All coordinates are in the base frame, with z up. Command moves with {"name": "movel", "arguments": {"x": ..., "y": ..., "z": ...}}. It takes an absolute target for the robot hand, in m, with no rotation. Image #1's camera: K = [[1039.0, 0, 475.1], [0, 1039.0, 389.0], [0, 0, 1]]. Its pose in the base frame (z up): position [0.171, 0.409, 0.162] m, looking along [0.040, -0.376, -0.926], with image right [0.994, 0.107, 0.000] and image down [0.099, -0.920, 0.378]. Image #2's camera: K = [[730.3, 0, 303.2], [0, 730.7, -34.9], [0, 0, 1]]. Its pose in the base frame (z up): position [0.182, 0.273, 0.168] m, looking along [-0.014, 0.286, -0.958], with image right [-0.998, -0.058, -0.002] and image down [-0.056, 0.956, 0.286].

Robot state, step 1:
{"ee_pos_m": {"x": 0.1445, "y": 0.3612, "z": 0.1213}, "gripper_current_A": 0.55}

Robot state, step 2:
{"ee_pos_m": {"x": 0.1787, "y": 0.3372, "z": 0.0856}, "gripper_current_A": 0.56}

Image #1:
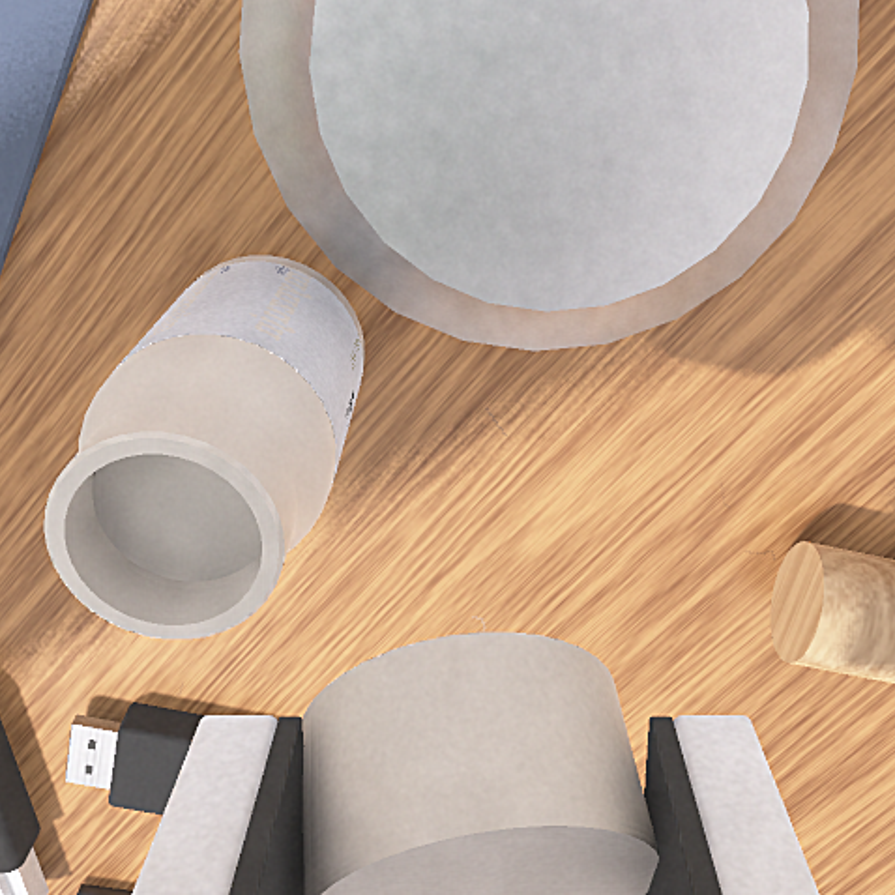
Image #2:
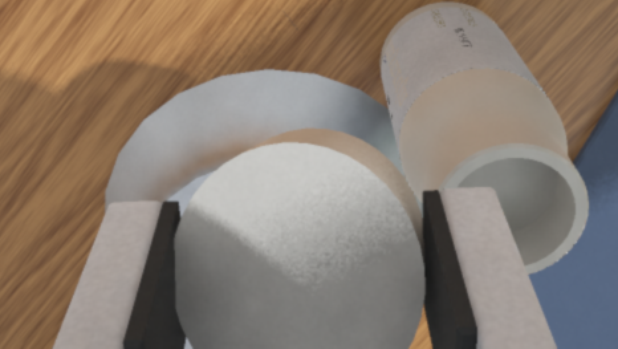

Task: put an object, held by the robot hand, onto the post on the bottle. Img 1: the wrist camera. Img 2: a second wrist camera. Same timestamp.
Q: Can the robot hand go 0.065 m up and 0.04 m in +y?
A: {"name": "movel", "arguments": {"x": 0.1787, "y": 0.3772, "z": 0.1506}}
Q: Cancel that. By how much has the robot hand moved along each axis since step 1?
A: {"x": 0.0342, "y": -0.0240, "z": -0.0357}
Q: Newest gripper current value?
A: 0.56 A
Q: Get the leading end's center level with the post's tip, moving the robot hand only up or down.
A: {"name": "movel", "arguments": {"x": 0.1787, "y": 0.3372, "z": 0.0687}}
